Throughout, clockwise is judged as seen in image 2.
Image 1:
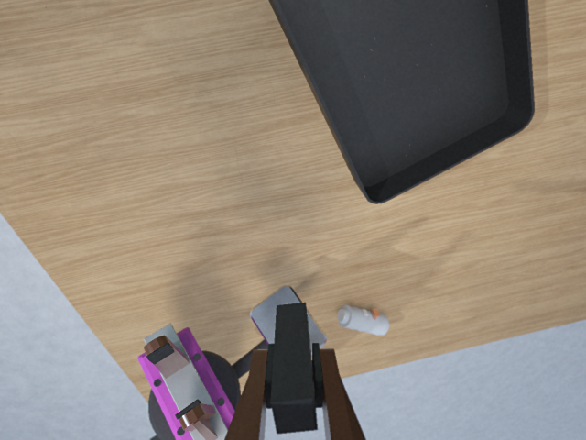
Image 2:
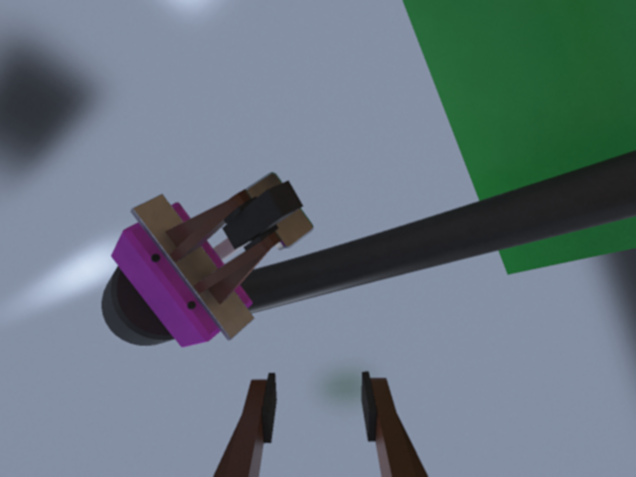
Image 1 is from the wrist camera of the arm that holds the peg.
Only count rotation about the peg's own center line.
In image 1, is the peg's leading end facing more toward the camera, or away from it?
Away
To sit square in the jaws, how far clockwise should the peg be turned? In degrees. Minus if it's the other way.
-6.4
